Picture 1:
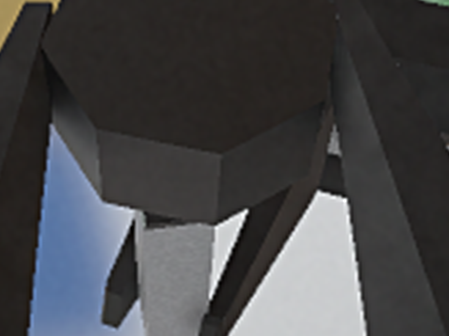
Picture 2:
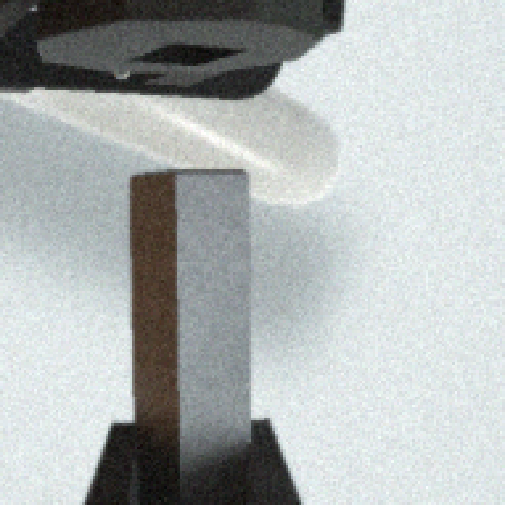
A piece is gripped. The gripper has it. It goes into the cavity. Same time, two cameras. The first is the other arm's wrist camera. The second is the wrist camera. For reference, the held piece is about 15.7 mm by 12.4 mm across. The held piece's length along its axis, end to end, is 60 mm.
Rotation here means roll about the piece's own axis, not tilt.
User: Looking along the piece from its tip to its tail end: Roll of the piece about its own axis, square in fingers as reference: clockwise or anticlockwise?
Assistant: anticlockwise
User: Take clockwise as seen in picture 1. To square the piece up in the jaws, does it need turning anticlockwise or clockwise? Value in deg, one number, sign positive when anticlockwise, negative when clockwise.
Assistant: -29
